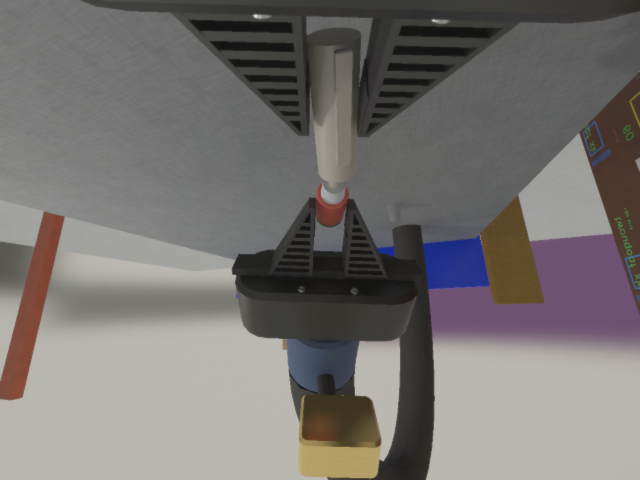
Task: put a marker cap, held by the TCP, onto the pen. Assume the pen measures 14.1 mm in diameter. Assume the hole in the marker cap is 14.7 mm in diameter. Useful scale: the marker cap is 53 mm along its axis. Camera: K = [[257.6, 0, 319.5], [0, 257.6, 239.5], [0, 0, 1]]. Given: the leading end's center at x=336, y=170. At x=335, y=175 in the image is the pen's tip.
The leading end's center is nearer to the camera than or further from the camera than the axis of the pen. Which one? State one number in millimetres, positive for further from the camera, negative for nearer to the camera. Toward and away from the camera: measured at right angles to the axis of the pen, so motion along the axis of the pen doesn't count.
-2
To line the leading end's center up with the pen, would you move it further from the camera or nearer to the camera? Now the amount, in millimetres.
2 mm further
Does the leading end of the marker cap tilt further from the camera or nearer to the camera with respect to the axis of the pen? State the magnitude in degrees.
19° nearer
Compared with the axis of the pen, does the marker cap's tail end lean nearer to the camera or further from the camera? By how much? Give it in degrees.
19° further
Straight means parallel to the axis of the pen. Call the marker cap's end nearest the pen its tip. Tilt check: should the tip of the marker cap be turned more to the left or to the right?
left
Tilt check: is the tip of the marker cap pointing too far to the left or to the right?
right
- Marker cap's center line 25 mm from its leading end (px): x=335, y=121
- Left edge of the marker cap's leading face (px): x=318, y=170
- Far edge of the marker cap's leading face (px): x=339, y=159
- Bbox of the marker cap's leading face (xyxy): [318, 159, 355, 183]
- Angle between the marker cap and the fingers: 20°
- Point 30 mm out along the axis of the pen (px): x=341, y=137
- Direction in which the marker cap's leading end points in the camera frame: [0.07, 0.60, 0.79]
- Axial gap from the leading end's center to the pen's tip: 9 mm
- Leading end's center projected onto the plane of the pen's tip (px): x=335, y=180
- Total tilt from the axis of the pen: 21°
